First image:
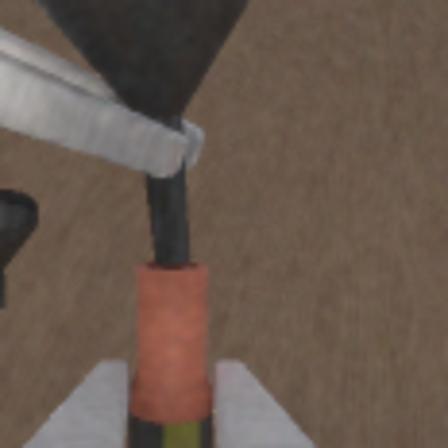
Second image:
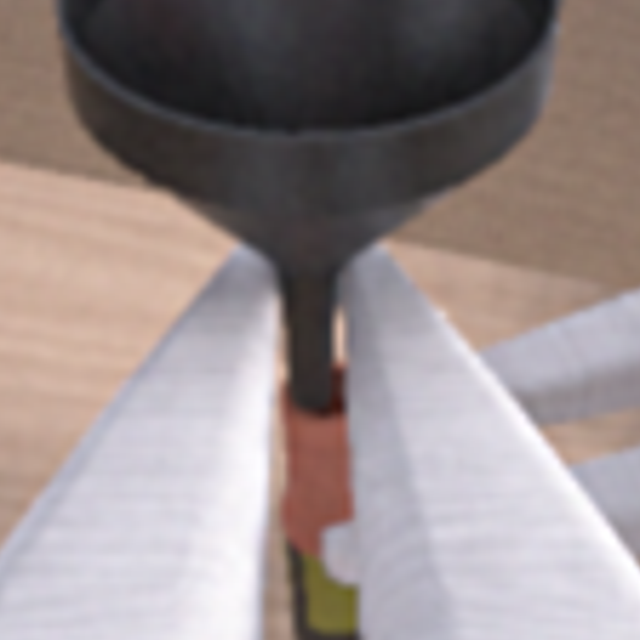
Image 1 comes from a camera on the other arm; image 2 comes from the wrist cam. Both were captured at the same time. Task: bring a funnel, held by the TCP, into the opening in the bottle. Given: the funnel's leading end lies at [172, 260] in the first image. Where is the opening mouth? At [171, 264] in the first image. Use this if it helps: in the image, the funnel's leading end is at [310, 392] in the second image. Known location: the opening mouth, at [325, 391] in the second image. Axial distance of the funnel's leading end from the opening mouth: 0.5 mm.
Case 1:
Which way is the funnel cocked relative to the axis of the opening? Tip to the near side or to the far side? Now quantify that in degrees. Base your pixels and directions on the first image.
Far side, 1.2°

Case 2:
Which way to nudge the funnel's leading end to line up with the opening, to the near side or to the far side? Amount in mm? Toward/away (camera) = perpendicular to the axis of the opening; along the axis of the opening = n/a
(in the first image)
Near side, 2.3 mm

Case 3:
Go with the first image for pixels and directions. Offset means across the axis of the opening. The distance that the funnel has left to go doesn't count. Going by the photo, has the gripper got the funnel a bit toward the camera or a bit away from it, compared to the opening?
A bit away from the camera, 2.3 mm.
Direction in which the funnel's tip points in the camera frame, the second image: [-0.01, 0.70, 0.72]
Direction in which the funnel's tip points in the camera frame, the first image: [0.09, 0.96, 0.27]
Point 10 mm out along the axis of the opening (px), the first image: [172, 212]

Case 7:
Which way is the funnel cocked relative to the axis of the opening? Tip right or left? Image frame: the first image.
Right

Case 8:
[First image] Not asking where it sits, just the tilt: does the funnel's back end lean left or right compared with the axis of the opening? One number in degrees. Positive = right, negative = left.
-5.6
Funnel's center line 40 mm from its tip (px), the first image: [153, 51]
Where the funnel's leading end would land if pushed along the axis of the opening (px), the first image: [172, 262]

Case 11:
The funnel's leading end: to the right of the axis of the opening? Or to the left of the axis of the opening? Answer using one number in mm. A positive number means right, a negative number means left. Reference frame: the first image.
+0.2

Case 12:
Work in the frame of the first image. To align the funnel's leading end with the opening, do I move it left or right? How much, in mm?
Left, 0.2 mm
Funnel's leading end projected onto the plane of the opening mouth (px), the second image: [310, 394]
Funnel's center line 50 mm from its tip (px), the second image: [308, 124]
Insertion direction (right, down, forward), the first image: [-0.01, 0.97, 0.25]

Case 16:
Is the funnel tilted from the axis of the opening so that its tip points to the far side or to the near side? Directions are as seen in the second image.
Far side
